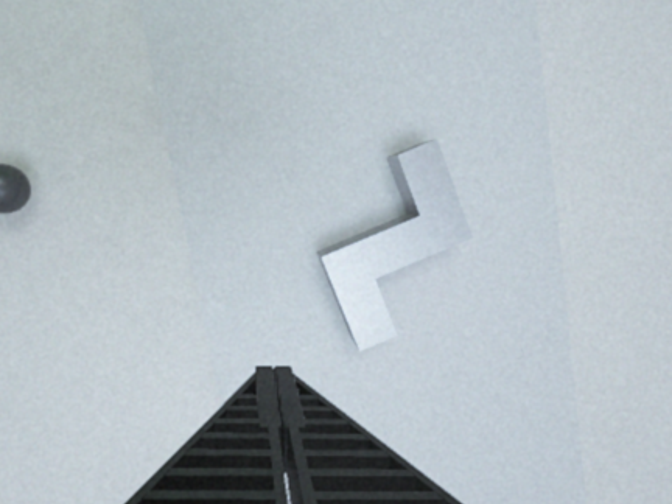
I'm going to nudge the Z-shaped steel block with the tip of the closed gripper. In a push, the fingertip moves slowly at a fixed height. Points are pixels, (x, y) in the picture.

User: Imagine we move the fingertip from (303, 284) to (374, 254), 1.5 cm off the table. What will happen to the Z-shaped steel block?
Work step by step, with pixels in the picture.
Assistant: In the picture, it goes mostly right.
The center of mass is at (391, 245).
The push's line passes through the center of mass.
Pushing right, through the center of mass, slides it with almost no turn.
Answer: It slides along with almost no turn.
